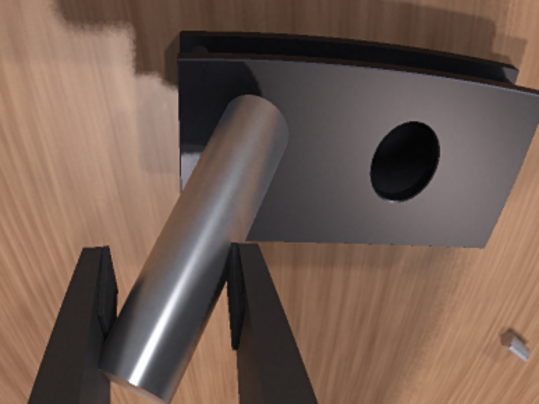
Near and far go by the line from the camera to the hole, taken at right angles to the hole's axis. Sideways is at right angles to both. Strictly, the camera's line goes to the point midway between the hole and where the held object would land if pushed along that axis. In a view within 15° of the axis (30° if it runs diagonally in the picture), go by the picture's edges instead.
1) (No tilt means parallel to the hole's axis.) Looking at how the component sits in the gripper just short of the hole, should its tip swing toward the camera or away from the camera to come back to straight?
Its tip should swing 9.1° away from the camera.

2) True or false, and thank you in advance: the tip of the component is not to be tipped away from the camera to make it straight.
False

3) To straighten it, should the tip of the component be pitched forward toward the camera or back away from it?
The tip should be pitched back away from the camera.

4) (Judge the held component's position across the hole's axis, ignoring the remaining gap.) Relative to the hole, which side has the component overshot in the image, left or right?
Left

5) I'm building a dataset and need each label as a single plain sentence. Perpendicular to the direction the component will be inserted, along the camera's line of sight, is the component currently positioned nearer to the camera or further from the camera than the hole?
It is positioned nearer to the camera.

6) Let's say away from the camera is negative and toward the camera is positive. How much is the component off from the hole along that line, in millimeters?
+32.8 mm

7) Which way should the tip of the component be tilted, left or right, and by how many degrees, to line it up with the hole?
Left, 31.7 degrees

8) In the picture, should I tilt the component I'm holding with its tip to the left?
Yes

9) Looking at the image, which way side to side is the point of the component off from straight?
Right
